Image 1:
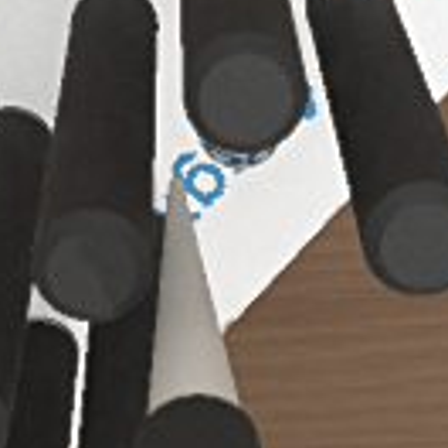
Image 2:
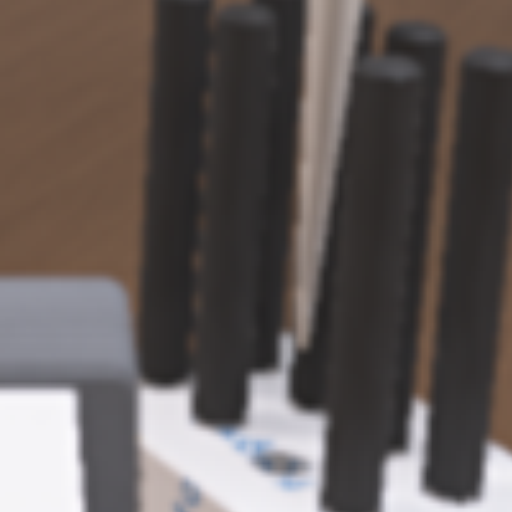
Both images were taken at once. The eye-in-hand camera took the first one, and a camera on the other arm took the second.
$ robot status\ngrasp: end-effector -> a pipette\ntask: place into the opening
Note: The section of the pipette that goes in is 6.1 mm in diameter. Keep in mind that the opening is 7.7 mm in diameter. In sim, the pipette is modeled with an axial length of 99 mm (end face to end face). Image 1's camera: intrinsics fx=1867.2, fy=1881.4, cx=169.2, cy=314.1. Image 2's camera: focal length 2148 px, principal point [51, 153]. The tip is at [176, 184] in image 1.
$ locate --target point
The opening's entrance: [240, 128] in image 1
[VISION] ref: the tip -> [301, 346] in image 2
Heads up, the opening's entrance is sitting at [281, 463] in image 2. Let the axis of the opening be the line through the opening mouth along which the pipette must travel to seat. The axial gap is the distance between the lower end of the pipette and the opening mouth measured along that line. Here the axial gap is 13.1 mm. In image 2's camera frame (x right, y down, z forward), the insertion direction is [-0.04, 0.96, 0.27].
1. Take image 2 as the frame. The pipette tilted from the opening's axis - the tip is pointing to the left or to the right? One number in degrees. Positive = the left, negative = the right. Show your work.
Tip at [301, 346]
30 mm back along its center line: [324, 107]
If it were straight, that would be at [319, 105]
The difference has a component of 5.0 px to the right
At about 8.63 px/mm, that's 5.0 / 8.63 = 0.6 mm
Its back end leans asin(0.6 / 30) = 1° that way, so its tip points to the left
Answer: 1

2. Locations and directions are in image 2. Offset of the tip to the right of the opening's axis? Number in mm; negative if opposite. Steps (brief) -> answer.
Tip at [301, 346], opening at [281, 463]
Gap along the axis ≈ 13.1 mm
Pushed straight in, it lands at [293, 446]
Its miss has a component of 10.5 px to the right
Scale that way ≈ 8.32 px/mm
Offset = 10.5 / 8.32 = 1.3 mm
Answer: 1.3

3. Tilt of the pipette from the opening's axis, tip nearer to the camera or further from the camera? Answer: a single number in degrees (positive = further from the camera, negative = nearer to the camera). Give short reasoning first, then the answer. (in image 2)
If it were straight, the pipette would be seen about 70° from end-on
It's seen about 68° from end-on
Its back end leans 70 - 68 = 2° nearer to the camera, so its tip points further from the camera
Answer: 2

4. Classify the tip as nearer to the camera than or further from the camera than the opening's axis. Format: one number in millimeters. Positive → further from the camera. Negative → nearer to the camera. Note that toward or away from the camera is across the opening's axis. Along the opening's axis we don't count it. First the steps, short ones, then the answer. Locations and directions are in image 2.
Image 2: tip at [301, 346], opening at [281, 463]
Image 1: tip at [176, 184], opening at [240, 128]
Let g be the gap along the axis, d the offset away from image 2's camera, and s the offset to the right in image 2
s ≈ 1.3 mm
In image 2 it looks 14.2 mm out along the axis: 0.92 g + 0.39 d = 14.2
In image 1 it looks -5.7 mm across the axis (right is positive): -0.99 d - 0.15 s = -5.7
Solving: g = 13.1 mm, d = 5.6 mm
Answer: 5.6
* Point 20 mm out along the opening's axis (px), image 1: [248, 213]
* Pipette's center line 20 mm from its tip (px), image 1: [183, 277]
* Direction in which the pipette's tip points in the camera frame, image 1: [-0.02, -0.40, 0.92]
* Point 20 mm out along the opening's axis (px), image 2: [293, 306]
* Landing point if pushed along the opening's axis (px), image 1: [175, 130]
